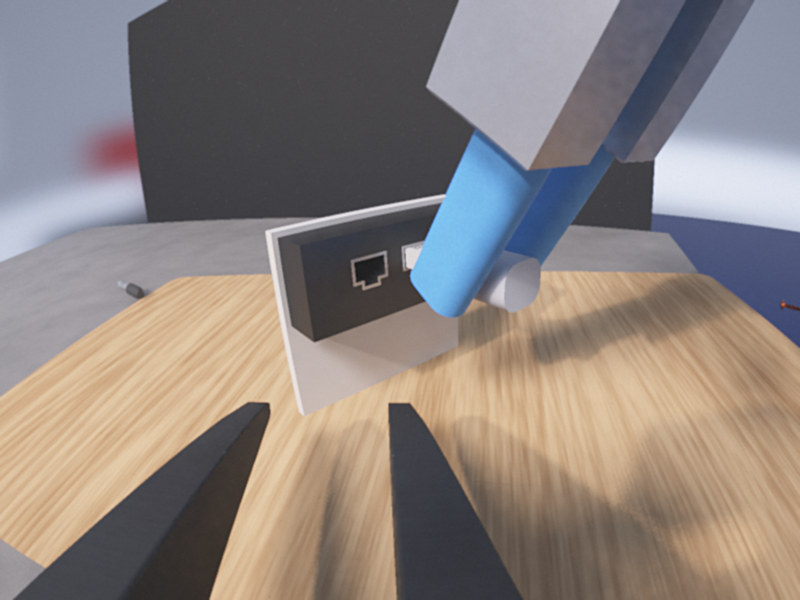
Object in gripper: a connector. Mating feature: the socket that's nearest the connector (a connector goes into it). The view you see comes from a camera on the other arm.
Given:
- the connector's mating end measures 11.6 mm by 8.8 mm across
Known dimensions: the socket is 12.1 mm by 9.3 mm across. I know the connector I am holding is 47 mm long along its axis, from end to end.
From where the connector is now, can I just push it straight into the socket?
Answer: Yes. It's lined up and straight, so guide it straight in.
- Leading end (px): [418, 254]
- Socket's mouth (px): [417, 254]
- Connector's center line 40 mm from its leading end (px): [505, 279]
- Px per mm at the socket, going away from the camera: 2.1
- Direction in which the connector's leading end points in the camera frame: [-0.63, -0.27, 0.73]
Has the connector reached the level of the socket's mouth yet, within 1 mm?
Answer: Yes
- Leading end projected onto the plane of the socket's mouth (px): [417, 254]
